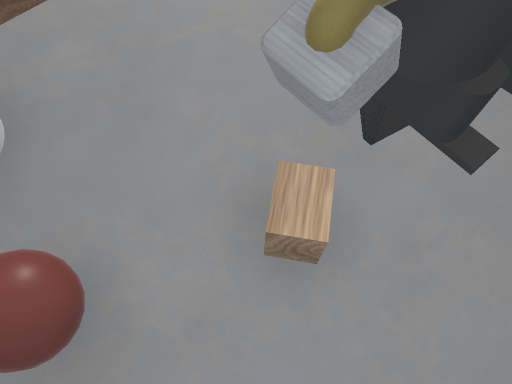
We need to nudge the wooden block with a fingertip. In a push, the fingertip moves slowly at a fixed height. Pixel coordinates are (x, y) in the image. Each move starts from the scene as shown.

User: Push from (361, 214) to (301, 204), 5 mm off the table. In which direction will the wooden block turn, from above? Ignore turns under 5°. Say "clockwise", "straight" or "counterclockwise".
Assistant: counterclockwise

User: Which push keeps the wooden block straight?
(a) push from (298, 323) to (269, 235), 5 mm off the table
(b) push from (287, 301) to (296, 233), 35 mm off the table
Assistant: (b)

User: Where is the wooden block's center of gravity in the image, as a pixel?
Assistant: (298, 213)
